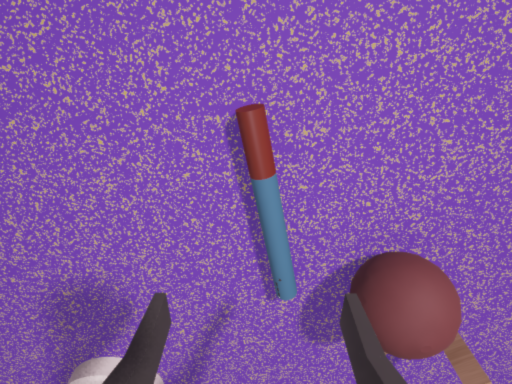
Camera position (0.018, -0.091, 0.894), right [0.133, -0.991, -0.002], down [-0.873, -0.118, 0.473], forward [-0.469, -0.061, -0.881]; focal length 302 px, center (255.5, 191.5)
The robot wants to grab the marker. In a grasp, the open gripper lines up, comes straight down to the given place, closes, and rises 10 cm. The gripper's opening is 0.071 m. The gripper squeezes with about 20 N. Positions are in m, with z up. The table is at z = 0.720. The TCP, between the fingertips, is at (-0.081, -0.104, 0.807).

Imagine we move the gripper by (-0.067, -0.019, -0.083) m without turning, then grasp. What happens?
It's held firmly, and lifts cleanly.

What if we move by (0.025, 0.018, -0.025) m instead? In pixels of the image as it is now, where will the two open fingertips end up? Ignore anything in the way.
(142, 219) and (303, 220)

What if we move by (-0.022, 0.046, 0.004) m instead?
(56, 342) and (224, 343)

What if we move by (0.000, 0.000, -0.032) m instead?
(185, 256) and (326, 256)
